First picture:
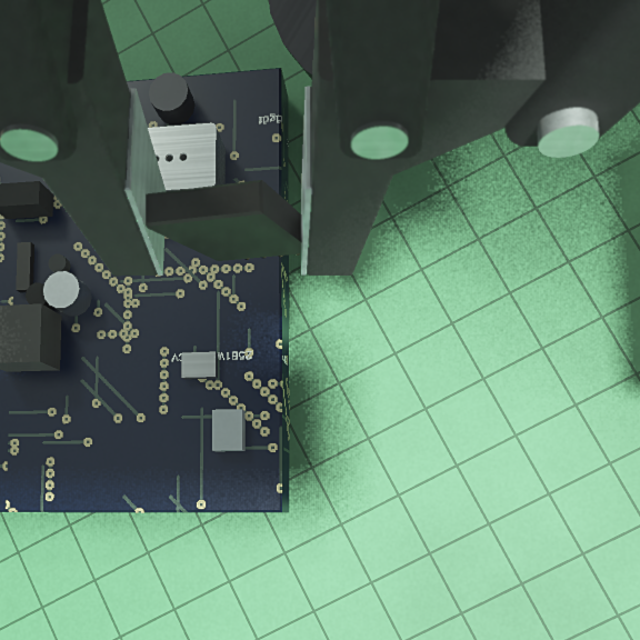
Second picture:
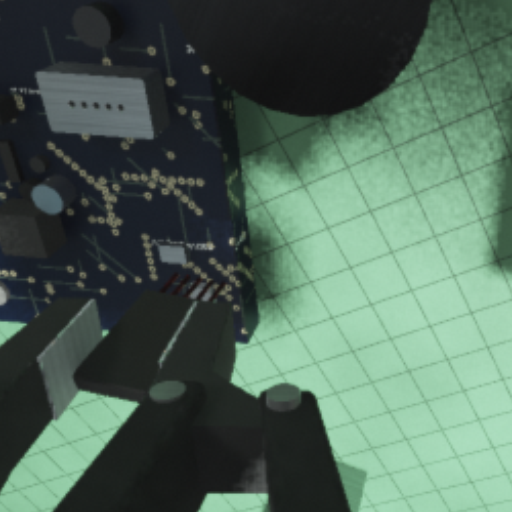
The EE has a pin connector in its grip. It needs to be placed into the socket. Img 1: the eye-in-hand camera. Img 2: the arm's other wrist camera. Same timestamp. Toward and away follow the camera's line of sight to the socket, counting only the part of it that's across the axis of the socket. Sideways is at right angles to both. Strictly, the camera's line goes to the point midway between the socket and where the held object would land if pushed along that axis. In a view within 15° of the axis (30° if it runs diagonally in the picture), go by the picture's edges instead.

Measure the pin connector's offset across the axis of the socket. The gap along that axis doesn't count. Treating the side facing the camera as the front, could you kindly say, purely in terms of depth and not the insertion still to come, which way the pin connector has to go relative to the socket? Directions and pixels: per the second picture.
Toward the back

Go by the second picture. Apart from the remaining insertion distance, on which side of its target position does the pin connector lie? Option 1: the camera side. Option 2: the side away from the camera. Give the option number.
1

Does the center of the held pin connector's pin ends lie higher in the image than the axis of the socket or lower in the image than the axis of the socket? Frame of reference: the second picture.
lower

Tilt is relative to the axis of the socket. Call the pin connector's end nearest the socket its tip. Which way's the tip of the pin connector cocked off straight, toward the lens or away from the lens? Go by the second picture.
Toward
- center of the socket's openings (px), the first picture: (155, 158)
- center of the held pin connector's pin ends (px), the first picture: (280, 253)
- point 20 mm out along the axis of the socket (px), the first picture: (118, 101)
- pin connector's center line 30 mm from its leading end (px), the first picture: (204, 205)
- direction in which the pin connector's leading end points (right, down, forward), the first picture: [0.30, -0.04, 0.95]
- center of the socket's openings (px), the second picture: (95, 106)
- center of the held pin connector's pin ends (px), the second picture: (200, 278)
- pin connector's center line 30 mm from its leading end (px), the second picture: (113, 387)
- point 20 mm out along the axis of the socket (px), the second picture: (40, 138)
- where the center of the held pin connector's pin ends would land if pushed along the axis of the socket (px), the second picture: (233, 232)
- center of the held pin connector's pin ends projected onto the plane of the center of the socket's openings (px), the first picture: (296, 292)

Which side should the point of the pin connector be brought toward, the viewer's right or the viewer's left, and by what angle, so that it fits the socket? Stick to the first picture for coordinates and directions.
The viewer's left, 11°

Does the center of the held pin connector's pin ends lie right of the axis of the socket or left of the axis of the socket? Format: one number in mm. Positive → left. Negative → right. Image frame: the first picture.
-10.0

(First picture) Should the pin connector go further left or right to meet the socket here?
left
